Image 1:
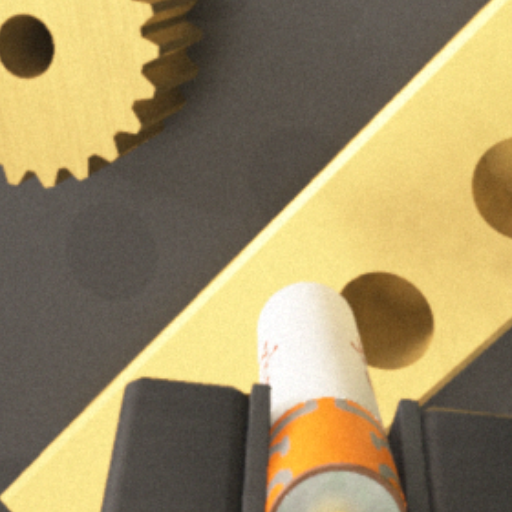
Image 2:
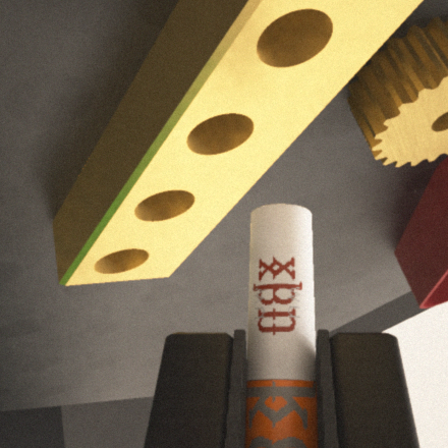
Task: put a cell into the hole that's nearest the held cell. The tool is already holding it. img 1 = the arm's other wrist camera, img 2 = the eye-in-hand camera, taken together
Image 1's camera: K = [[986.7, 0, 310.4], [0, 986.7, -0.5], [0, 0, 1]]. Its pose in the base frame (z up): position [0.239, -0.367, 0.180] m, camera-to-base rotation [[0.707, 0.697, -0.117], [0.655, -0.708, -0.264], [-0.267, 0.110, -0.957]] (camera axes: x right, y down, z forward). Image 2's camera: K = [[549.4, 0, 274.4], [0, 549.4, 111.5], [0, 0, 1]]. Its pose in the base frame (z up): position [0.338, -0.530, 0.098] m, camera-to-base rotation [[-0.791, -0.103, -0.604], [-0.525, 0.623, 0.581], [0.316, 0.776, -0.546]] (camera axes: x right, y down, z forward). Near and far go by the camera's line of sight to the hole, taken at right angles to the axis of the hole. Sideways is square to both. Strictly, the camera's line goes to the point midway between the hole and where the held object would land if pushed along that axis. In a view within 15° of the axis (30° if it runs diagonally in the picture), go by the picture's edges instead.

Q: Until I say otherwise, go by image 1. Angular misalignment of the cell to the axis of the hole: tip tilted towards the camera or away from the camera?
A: Away

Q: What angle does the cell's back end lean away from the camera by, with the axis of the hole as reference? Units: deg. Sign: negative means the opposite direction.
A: -11

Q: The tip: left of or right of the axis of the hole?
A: Left

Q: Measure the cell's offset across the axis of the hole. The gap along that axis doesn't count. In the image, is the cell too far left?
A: Yes

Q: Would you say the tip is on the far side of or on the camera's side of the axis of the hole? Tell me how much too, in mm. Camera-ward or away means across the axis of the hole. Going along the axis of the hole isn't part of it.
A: Camera's side, 3.5 mm
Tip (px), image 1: (306, 328)
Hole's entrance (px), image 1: (383, 321)
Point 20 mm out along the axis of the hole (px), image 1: (356, 377)
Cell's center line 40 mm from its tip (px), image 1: (329, 478)
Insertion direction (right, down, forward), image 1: [0.27, -0.11, 0.96]
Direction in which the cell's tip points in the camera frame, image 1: [-0.07, -0.07, 1.00]
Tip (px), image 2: (281, 213)
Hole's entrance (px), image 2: (220, 135)
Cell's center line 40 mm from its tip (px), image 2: (281, 403)
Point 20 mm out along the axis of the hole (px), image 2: (243, 205)
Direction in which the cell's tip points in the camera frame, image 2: [0.00, -0.87, 0.50]
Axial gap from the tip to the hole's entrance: 21.7 mm
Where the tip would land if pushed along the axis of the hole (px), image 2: (254, 139)
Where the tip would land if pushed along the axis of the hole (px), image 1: (341, 273)
